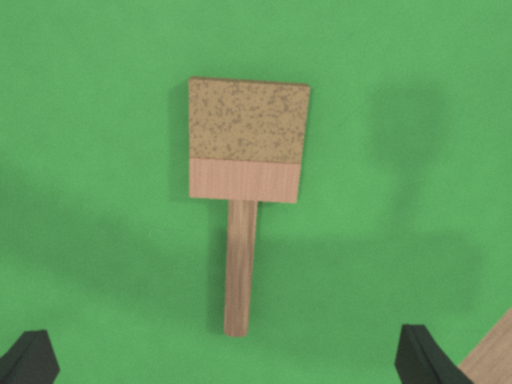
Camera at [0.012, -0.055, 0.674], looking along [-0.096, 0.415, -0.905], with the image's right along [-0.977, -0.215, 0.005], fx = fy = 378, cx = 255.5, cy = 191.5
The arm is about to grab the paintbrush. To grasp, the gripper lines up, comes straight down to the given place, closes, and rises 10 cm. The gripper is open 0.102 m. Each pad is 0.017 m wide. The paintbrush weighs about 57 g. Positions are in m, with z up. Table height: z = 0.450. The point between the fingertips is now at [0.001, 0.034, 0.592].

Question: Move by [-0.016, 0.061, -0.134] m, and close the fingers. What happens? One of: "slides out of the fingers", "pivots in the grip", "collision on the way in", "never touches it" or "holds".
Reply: holds

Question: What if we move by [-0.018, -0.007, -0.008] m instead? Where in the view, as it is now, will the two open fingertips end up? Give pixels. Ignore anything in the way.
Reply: [125, 320] and [449, 315]

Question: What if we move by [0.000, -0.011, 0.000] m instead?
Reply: [53, 321] and [411, 315]

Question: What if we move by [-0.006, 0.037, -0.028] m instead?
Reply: [103, 359] and [353, 355]
